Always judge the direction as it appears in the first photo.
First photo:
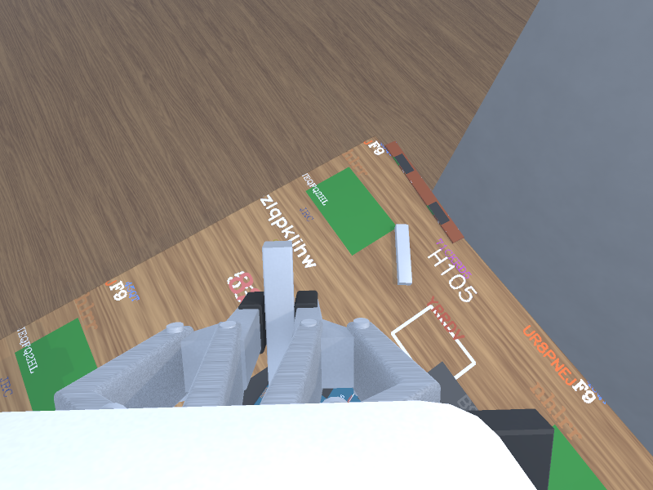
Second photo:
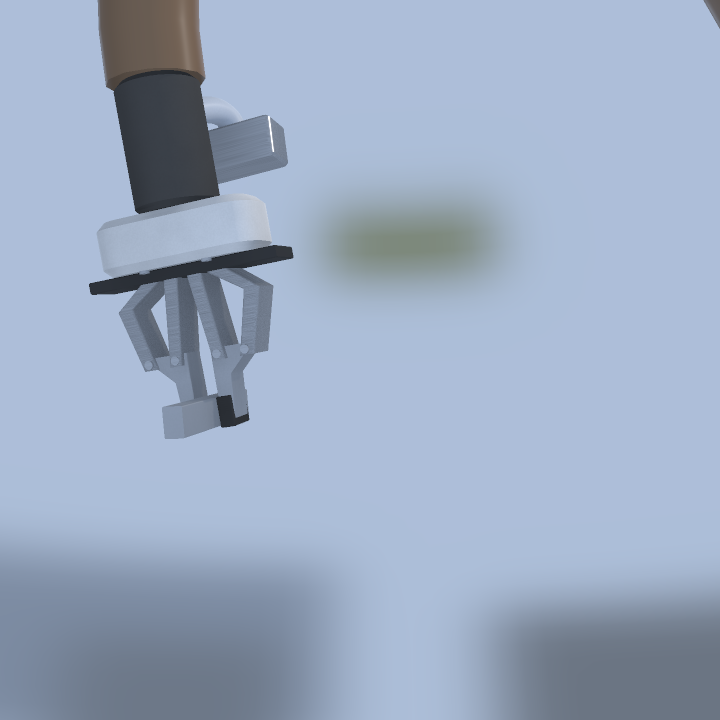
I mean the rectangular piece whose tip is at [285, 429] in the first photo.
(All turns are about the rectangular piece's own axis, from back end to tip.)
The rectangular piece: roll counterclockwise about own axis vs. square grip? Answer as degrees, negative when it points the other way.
5
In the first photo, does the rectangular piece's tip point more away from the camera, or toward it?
away
